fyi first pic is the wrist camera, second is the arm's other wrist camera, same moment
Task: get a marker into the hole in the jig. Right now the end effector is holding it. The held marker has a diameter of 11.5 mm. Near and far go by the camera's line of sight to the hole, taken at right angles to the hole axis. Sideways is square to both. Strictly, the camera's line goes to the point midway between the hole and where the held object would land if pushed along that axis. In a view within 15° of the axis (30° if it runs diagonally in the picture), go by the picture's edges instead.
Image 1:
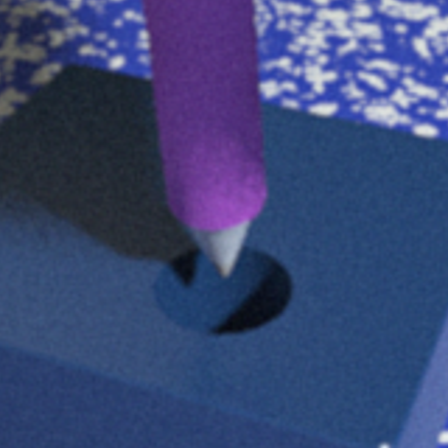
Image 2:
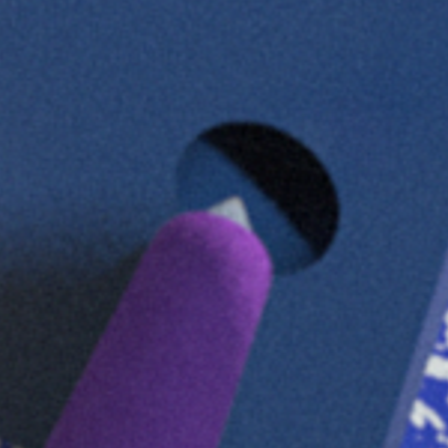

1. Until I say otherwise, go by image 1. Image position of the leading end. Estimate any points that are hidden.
[224, 272]
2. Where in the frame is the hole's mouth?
[223, 287]
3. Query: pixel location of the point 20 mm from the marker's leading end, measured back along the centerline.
[213, 156]
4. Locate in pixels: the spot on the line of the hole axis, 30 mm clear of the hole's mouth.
[220, 80]
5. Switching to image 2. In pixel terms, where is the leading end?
[235, 202]
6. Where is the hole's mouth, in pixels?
[254, 199]
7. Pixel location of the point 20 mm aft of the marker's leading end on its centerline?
[194, 300]
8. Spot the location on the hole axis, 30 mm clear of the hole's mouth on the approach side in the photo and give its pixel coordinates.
[134, 338]
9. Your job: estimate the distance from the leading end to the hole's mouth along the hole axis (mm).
1
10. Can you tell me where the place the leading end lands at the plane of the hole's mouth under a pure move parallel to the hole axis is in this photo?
[239, 198]
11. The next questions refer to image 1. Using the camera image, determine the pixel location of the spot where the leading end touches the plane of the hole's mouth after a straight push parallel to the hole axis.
[224, 279]
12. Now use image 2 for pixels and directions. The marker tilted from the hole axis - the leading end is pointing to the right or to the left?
left
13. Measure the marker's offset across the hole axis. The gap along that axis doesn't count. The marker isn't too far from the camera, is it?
Yes, it is.
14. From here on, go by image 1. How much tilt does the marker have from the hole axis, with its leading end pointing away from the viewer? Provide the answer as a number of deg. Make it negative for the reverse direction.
9.4
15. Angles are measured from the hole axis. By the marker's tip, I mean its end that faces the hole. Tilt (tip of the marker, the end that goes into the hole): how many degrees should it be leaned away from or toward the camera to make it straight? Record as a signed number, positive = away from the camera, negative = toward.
-9.4°
